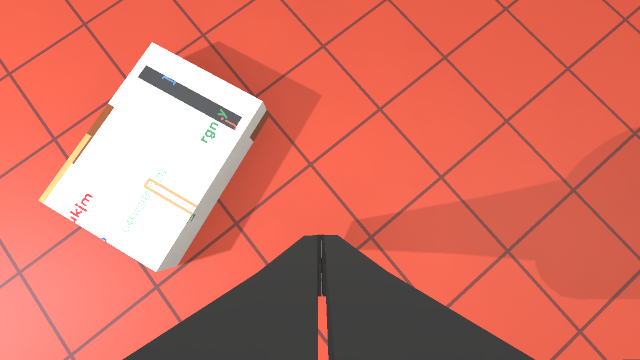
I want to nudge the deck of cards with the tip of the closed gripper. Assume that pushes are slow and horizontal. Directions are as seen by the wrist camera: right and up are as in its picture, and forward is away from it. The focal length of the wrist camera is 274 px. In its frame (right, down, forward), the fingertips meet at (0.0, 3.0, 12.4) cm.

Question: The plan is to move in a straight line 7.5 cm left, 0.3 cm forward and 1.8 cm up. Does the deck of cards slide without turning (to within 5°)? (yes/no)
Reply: no

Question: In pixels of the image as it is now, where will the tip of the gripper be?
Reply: (158, 206)

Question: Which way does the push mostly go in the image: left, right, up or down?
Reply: left

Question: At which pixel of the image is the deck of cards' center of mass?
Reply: (164, 154)

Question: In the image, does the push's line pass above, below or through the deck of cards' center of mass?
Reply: Below it

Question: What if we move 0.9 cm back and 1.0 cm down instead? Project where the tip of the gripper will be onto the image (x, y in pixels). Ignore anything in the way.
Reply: (321, 276)

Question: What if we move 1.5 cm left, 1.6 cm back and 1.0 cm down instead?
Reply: (282, 282)
